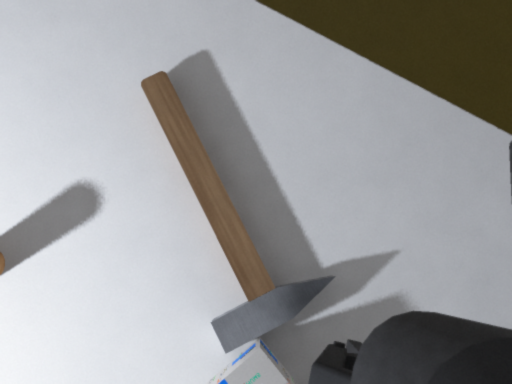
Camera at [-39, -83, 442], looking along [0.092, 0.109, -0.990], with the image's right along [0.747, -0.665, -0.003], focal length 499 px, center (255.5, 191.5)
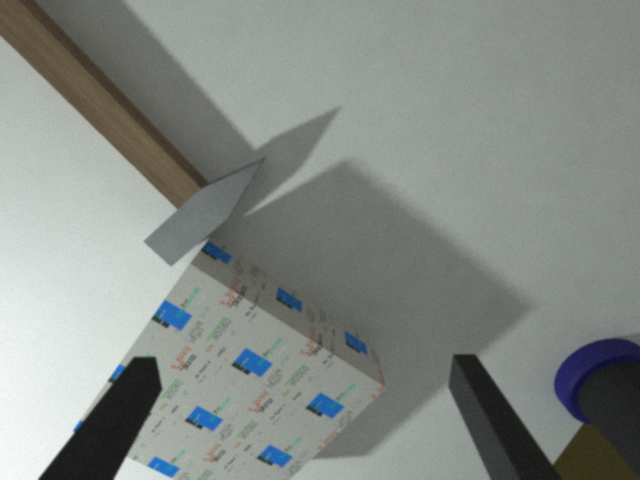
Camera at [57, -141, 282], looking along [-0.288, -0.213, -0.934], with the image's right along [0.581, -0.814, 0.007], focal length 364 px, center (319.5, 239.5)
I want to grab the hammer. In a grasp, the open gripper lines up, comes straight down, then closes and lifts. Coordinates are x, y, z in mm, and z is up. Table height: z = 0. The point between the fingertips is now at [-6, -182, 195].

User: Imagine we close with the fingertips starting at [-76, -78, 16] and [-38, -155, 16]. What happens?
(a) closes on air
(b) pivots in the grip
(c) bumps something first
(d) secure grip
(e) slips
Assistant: d
